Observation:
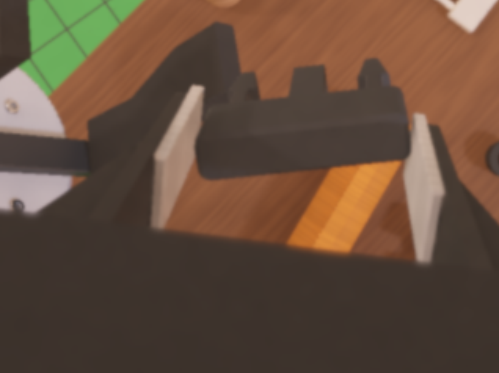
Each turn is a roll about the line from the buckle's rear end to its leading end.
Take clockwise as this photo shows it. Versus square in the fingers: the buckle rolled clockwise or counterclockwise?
counterclockwise
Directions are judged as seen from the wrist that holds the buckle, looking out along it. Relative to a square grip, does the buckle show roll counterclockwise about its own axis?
yes
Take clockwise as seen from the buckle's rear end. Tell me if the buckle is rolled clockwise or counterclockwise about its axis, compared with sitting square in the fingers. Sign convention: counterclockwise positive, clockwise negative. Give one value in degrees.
14
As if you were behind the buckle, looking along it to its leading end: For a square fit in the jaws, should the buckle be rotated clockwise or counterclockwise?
clockwise
